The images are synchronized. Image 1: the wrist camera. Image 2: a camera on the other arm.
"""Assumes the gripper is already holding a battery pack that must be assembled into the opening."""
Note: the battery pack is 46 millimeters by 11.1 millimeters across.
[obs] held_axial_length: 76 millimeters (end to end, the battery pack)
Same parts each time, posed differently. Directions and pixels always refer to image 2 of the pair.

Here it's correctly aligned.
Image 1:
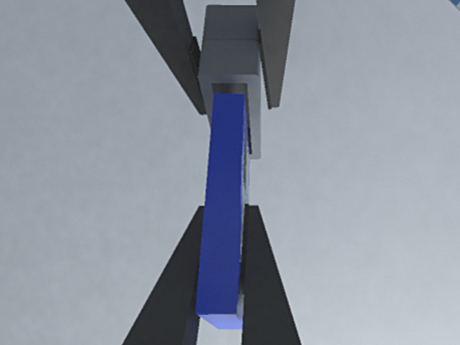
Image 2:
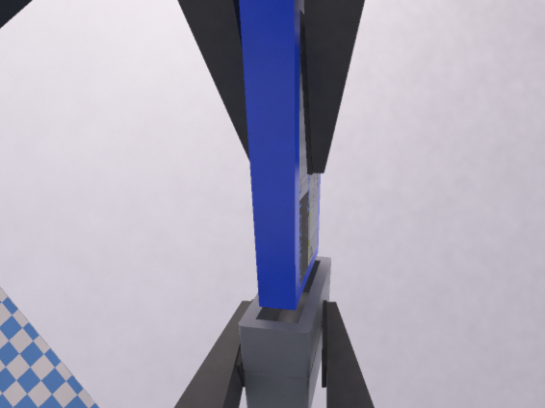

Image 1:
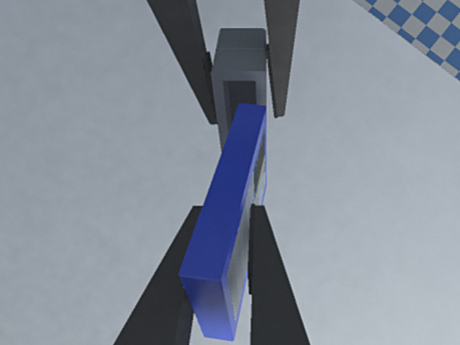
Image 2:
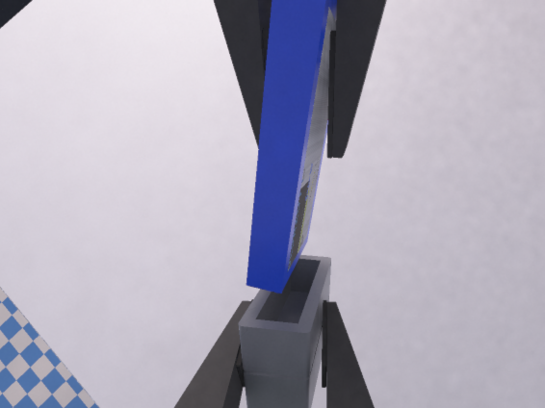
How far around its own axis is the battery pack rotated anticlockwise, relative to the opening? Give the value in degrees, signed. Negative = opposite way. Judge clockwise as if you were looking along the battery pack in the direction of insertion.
0
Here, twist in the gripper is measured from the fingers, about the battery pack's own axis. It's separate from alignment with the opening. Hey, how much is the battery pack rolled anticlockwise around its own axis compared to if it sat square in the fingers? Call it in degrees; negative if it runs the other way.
0
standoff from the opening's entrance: 6.9 mm

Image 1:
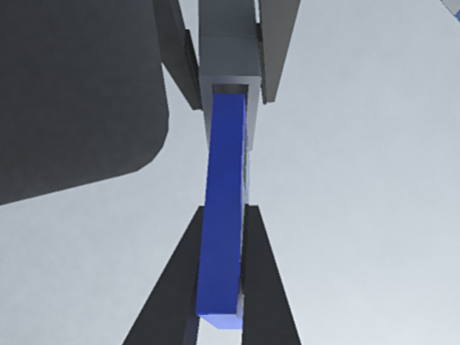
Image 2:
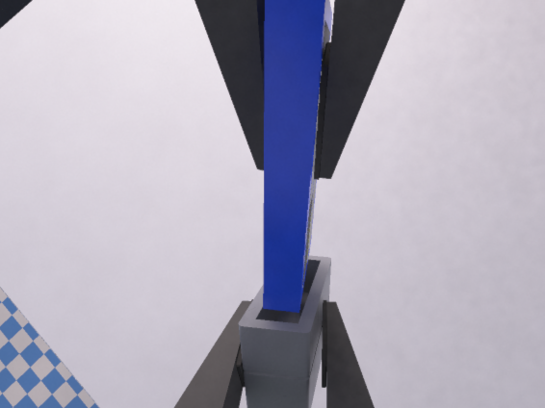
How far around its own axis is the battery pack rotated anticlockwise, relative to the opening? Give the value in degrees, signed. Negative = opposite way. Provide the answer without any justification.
5
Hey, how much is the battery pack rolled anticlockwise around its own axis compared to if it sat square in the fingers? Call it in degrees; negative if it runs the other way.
0
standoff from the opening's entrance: 3.9 mm

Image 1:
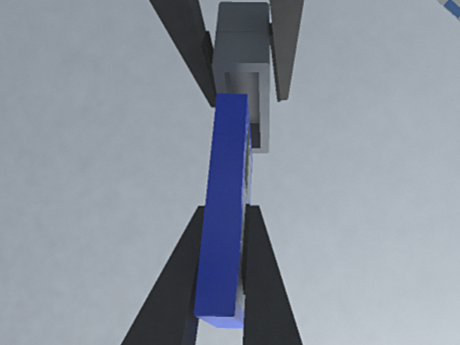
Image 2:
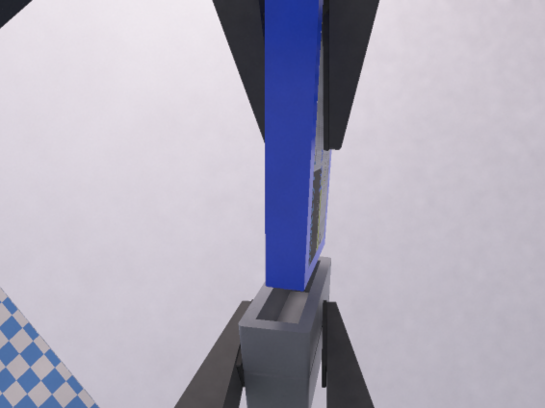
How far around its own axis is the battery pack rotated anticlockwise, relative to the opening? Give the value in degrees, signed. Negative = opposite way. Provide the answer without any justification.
0
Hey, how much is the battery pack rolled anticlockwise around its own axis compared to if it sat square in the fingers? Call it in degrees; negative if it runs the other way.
0
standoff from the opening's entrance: 10.1 mm
